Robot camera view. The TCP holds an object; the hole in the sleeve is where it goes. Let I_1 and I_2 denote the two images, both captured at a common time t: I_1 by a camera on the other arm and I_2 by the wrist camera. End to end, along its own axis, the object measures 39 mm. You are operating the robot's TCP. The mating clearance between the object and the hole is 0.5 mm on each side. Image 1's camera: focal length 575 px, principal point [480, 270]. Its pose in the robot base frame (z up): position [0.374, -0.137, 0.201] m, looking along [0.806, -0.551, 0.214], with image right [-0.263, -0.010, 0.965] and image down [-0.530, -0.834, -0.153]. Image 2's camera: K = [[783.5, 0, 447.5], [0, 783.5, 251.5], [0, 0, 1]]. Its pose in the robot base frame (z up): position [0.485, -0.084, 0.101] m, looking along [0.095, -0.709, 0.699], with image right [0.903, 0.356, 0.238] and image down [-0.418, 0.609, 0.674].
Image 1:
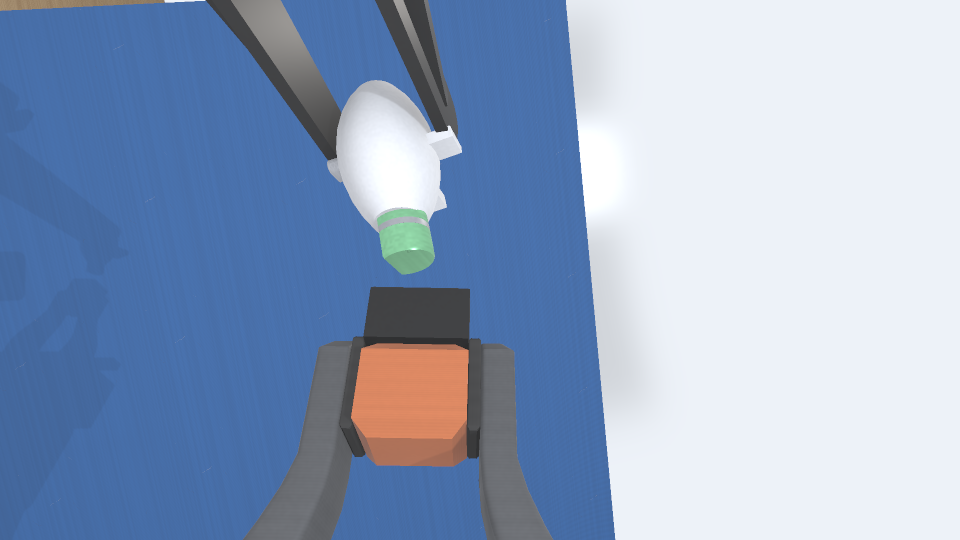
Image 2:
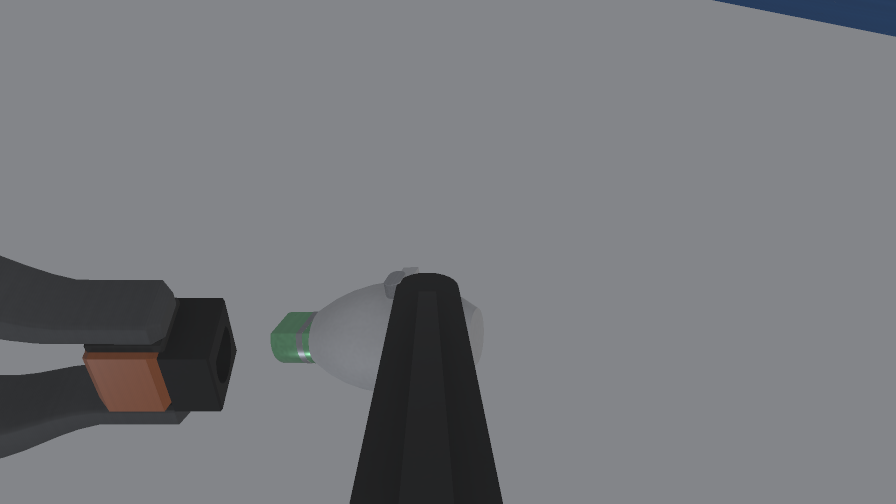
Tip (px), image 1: [407, 262]
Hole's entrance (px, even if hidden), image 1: [423, 312]
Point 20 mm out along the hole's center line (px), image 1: [430, 223]
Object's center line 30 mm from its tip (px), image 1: [384, 133]
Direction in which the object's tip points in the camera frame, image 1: [0.21, 0.89, -0.41]
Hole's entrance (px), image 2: [223, 354]
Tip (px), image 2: [282, 335]
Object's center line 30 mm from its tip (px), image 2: [429, 336]
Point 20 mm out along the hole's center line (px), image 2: [325, 354]
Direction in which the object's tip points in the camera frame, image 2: [-0.96, 0.03, 0.27]
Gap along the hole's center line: 11.8 mm
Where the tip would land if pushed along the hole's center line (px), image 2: [221, 335]
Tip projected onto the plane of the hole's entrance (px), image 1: [401, 316]
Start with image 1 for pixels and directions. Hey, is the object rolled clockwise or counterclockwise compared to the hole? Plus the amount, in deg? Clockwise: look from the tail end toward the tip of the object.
Clockwise, 18°
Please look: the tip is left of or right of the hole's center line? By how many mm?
Left, 3.6 mm
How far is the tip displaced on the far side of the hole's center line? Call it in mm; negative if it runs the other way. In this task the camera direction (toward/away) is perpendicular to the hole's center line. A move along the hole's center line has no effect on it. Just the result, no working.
2.0
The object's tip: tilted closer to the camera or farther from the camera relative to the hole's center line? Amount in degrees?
Farther, 10°
